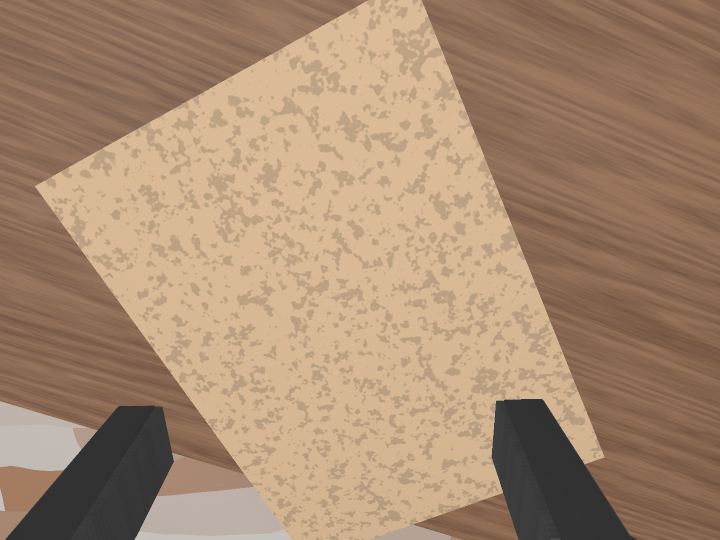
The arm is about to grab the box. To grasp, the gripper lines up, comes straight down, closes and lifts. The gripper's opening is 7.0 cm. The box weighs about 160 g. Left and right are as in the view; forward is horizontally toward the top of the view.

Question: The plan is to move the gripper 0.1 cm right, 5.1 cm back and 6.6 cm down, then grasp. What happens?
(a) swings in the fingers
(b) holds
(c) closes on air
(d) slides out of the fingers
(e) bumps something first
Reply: e

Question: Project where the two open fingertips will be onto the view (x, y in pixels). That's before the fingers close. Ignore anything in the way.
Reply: (255, 427) and (441, 424)

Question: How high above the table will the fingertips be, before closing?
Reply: 1.7 cm

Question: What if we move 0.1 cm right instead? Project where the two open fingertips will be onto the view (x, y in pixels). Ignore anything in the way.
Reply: (175, 434) and (499, 428)

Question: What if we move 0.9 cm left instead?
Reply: (125, 433) and (448, 428)

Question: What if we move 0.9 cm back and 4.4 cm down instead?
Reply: (225, 361) and (456, 356)

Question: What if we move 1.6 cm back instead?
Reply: (178, 489) and (486, 485)

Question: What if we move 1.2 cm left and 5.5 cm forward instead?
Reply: (58, 184) and (452, 172)

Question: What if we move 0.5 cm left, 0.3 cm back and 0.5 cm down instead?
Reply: (157, 430) and (464, 426)
